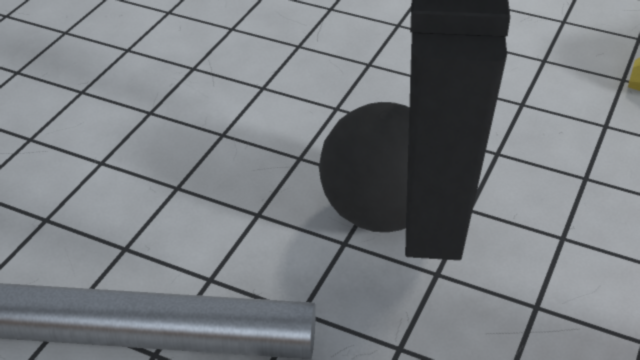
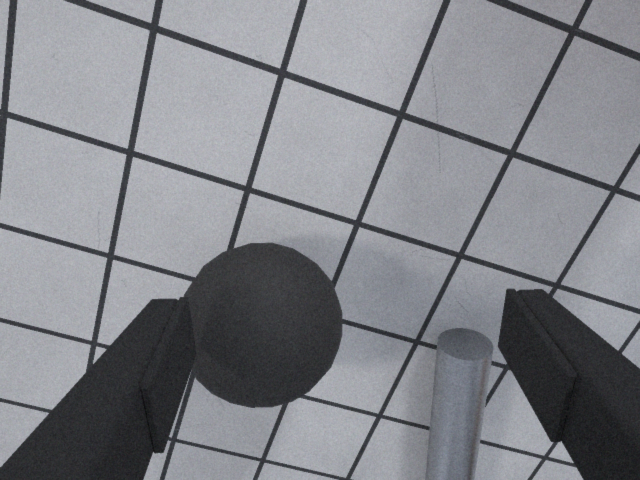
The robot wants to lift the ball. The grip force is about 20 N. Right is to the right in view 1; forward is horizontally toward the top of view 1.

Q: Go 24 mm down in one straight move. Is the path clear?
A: No.
